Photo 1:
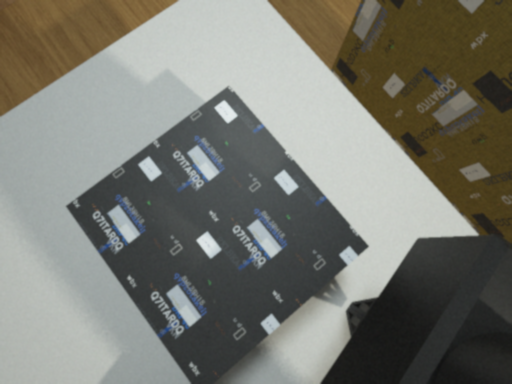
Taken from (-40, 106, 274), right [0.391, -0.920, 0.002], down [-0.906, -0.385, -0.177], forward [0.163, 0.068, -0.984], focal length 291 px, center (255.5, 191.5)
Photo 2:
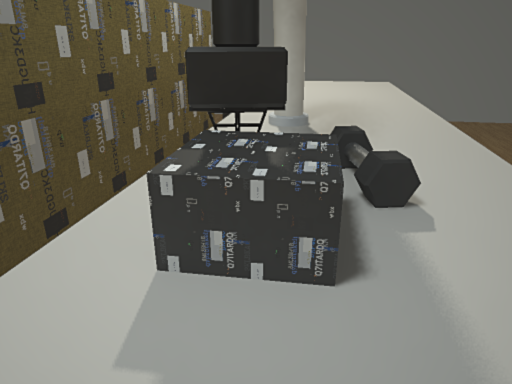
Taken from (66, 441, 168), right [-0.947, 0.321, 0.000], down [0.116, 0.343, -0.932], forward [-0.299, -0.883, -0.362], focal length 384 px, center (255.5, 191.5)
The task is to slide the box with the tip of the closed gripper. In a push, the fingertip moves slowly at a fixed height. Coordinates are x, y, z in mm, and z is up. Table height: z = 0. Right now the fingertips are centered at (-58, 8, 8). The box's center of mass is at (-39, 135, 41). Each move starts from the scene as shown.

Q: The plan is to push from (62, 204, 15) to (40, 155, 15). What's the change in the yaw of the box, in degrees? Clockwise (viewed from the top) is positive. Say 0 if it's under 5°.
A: 9

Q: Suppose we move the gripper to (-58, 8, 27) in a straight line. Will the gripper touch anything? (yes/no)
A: no

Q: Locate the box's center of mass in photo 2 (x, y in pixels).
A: (257, 194)

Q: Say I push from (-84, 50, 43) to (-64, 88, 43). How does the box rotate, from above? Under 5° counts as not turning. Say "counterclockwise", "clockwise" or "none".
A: none

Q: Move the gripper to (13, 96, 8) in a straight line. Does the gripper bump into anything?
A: Yes.

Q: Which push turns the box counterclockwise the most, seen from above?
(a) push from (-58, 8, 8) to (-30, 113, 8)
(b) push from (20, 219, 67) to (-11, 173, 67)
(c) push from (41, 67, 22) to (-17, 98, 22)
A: (a)

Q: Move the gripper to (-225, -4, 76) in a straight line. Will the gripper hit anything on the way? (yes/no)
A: no
